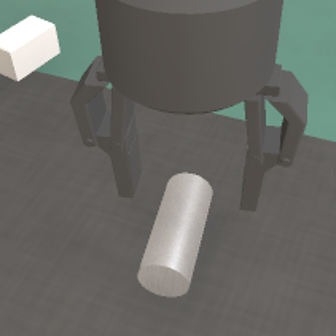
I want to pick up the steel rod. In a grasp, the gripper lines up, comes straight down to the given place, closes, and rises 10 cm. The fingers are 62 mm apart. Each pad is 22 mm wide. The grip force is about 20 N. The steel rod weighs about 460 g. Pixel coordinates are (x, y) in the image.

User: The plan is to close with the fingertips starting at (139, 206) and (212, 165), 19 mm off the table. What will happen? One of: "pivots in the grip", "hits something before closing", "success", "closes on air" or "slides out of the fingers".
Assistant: slides out of the fingers
